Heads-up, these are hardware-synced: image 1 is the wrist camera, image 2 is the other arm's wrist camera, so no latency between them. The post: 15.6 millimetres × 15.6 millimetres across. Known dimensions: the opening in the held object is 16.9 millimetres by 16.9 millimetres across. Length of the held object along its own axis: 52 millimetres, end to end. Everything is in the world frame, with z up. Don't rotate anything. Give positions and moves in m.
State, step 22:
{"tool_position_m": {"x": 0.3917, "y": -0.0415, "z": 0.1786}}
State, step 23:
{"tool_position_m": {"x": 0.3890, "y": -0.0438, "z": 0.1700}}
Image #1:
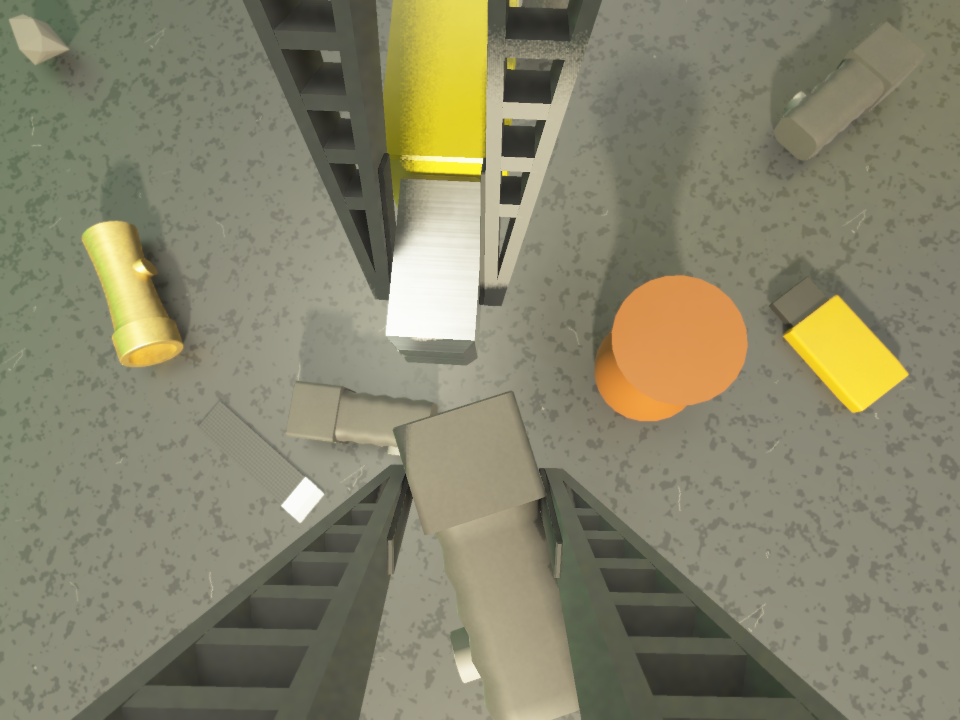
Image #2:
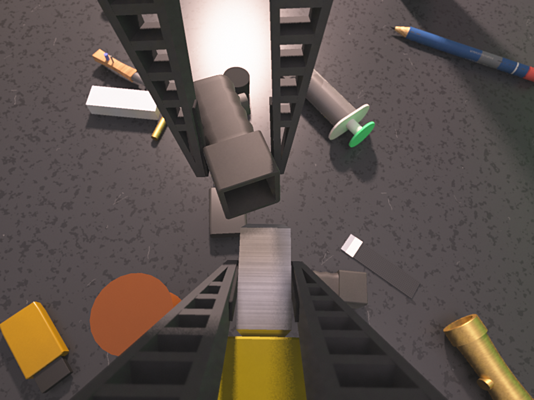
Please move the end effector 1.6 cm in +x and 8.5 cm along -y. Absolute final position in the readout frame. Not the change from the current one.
{"x": 0.4050, "y": -0.1288, "z": 0.1700}
